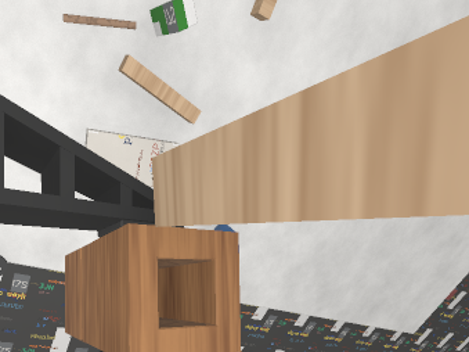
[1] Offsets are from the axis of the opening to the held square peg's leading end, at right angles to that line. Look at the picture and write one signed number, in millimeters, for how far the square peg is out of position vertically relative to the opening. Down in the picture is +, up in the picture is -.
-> -21 mm

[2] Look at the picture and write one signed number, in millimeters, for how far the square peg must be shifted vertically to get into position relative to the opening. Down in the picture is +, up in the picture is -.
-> +21 mm

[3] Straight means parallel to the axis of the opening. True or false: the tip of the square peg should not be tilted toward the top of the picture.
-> True

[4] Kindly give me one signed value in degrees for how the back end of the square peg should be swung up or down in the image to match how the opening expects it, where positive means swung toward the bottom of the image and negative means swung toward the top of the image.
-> -9°

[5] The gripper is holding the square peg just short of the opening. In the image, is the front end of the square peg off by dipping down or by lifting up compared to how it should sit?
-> up

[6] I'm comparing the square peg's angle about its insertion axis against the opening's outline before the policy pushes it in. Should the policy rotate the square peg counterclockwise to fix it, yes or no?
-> No.

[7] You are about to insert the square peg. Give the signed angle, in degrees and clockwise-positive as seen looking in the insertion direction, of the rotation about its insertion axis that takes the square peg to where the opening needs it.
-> +8°
